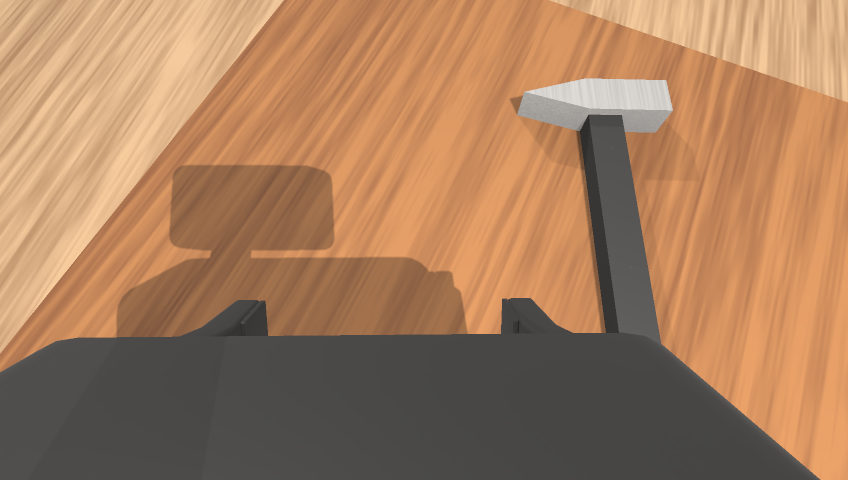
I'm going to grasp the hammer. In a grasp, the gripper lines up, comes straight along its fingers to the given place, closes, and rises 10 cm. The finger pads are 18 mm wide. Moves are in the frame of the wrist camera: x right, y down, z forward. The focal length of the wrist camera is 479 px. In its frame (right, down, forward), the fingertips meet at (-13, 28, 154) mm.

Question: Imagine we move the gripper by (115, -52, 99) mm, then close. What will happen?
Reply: It's held firmly, and lifts cleanly.

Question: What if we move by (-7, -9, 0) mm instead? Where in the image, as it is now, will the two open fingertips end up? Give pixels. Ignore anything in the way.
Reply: (246, 297) and (479, 295)

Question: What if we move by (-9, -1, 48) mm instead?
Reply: (284, 302) and (462, 300)

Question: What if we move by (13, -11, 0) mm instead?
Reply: (307, 291) and (540, 289)

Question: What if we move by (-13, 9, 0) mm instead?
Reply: (227, 355) and (460, 353)
